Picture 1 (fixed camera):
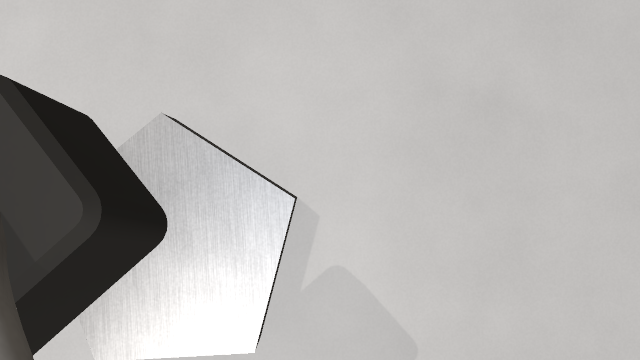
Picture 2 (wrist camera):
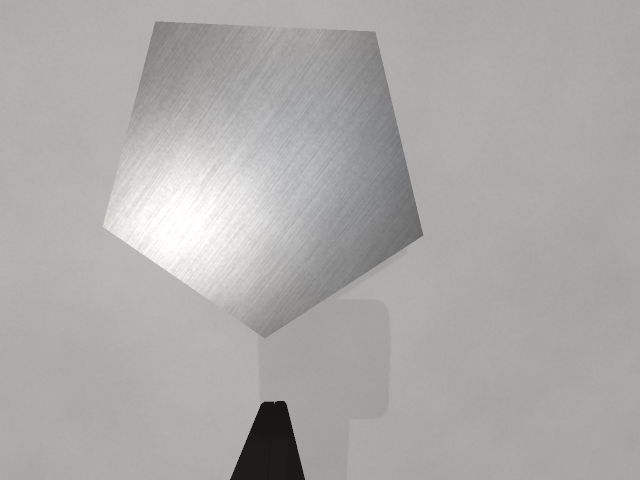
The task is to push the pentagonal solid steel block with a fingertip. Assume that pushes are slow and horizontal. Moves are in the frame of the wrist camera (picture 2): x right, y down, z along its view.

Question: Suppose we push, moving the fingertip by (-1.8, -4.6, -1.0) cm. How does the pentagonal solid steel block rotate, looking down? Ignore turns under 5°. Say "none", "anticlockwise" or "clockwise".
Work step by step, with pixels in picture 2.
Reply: The push goes from (274, 405) to (197, 239).
In picture 2, it goes mostly up.
The center of mass is at (269, 176).
The push's line passes left of the center of mass.
Pushing up, left of the center of mass, turns it clockwise.
Answer: clockwise

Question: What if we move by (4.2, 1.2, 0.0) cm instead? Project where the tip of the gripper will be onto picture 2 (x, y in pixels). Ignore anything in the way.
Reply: (428, 447)

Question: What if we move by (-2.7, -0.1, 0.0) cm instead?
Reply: (177, 401)

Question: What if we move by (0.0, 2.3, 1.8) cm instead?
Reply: (280, 455)

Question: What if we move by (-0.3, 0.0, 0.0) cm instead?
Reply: (262, 405)

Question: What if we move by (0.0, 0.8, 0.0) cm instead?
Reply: (275, 436)
